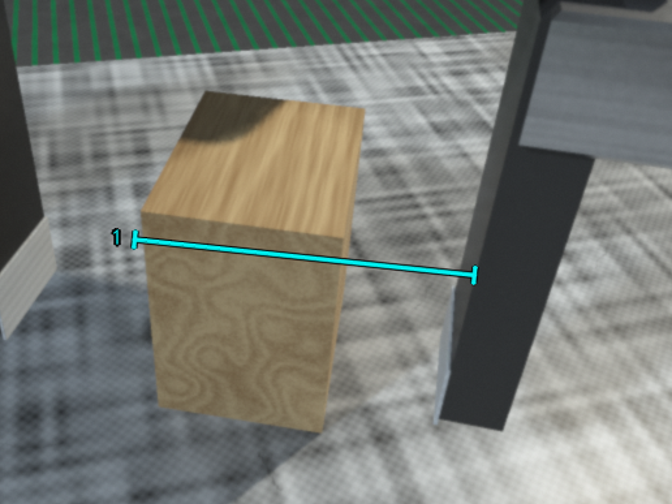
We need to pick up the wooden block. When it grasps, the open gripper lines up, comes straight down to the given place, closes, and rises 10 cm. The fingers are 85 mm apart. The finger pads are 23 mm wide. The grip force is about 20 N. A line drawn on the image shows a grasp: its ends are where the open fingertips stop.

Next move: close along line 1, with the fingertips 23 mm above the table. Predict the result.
It's held firmly, and lifts cleanly.
